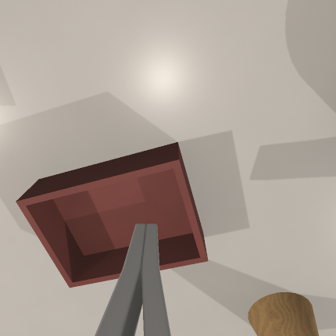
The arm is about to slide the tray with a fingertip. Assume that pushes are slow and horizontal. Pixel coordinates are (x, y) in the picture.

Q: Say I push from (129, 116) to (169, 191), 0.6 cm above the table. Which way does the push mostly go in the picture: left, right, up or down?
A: down

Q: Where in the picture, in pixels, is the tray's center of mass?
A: (121, 215)

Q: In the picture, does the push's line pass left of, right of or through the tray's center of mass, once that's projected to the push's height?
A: Right of it

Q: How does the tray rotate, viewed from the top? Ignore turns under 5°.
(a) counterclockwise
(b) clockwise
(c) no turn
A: b
